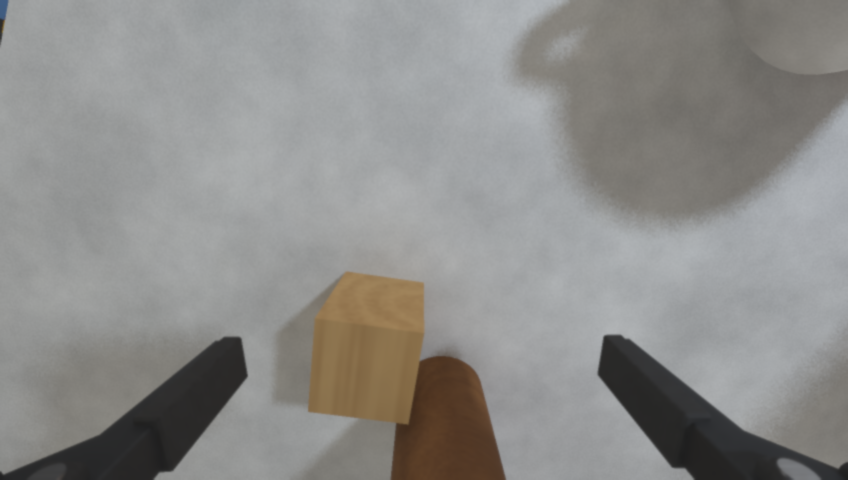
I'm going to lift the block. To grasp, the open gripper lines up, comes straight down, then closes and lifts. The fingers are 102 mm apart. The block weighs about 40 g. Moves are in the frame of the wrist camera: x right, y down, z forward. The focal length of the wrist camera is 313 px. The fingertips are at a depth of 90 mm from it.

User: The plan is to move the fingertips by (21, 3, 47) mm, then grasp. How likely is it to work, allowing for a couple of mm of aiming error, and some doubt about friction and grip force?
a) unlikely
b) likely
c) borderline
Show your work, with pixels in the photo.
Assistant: Open fingertips: (355, 324) and (587, 323)
Their height above the table: 18 mm
Way in: a finger hits the block at (326, 378).
Answer: a

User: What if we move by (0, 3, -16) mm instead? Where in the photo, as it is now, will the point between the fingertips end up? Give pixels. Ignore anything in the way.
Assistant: (422, 394)

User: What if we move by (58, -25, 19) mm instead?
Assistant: (588, 265)

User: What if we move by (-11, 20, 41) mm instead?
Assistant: (396, 367)

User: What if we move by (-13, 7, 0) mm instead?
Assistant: (379, 378)

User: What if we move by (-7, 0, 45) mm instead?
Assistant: (406, 317)
